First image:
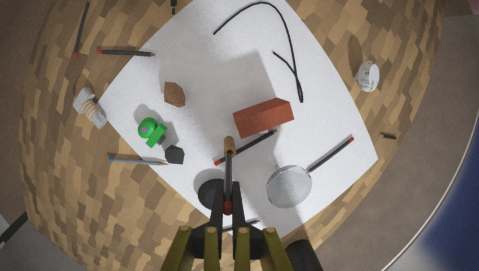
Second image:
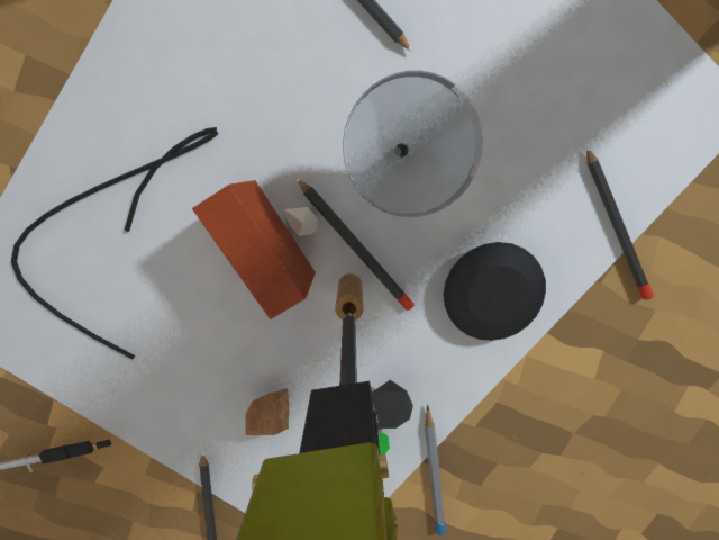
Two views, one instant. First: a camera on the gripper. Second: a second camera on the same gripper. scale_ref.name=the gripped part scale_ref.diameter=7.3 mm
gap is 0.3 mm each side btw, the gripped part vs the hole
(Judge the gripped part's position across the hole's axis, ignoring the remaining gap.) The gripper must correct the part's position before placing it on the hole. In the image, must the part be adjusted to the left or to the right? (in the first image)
To the right
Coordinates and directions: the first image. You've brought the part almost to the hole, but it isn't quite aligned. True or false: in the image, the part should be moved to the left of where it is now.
False
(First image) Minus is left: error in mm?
-1.5 mm
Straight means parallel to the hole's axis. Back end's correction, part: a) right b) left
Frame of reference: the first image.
a
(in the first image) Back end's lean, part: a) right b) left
b
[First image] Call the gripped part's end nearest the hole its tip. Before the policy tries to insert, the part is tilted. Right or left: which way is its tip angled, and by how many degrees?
Right, 2 degrees
